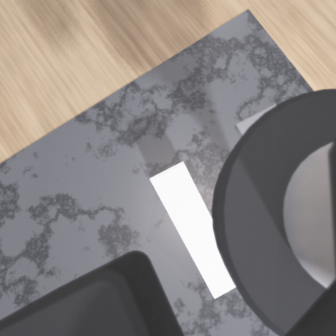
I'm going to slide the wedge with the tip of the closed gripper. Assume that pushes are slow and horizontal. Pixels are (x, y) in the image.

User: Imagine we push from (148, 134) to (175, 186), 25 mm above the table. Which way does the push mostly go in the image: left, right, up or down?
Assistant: down

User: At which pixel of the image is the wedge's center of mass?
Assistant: (190, 215)

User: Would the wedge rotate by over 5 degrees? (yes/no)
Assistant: no
